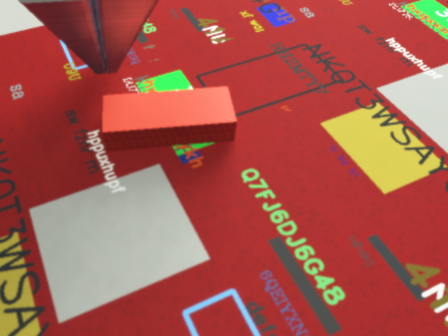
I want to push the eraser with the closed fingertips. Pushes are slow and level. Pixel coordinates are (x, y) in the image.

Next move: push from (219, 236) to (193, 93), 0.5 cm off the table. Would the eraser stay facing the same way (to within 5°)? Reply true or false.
false
